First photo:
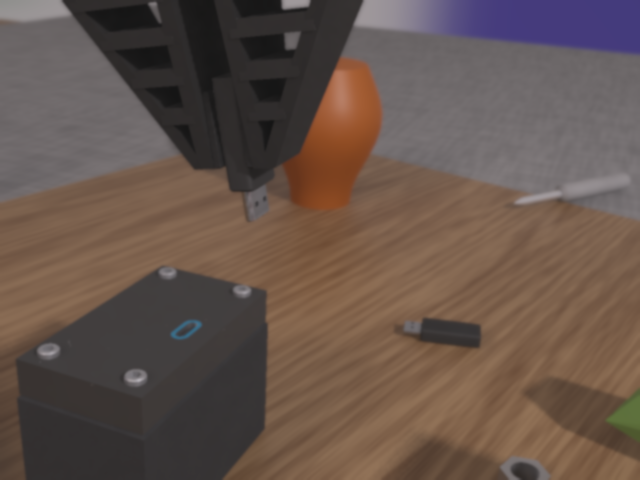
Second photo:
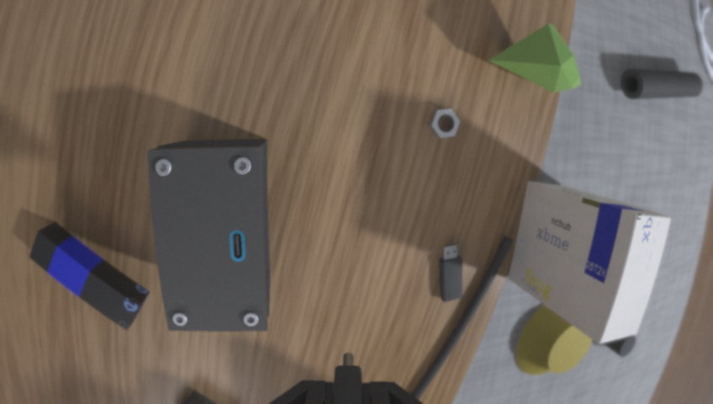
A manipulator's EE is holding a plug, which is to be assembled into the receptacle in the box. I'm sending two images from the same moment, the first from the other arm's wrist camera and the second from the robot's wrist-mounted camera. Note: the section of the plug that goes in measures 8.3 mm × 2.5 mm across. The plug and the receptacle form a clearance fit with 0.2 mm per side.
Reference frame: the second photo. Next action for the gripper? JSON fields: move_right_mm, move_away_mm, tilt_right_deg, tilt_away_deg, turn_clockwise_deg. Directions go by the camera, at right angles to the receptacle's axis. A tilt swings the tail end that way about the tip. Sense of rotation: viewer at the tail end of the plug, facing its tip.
{"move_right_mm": -28.9, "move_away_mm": -16.7, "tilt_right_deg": 11, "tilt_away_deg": -1, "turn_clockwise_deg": 0}
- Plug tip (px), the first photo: (257, 216)
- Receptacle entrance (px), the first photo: (186, 329)
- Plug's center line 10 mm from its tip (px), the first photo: (250, 171)
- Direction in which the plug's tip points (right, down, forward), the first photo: [0.12, 0.94, 0.32]
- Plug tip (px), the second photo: (348, 365)
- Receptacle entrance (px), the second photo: (237, 246)
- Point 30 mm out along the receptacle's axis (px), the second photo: (225, 284)
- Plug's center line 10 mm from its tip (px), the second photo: (347, 392)
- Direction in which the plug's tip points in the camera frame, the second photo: [-0.01, -0.22, 0.98]
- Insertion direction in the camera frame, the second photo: [-0.20, -0.21, 0.96]
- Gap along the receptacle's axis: 43.5 mm
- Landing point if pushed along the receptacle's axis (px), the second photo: (325, 290)
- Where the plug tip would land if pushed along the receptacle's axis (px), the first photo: (253, 388)
